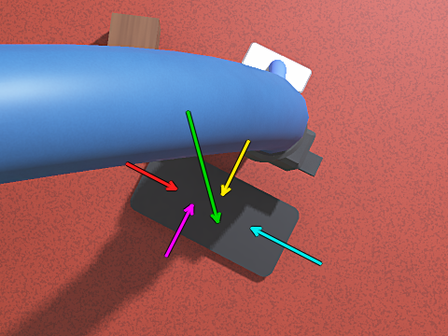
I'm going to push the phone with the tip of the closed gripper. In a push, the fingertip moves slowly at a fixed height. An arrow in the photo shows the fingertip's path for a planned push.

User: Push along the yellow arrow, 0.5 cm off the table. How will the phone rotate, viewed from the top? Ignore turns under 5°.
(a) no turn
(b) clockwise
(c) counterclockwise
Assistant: a

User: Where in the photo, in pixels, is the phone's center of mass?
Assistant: (214, 208)

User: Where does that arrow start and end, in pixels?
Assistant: From (248, 141) to (222, 194)
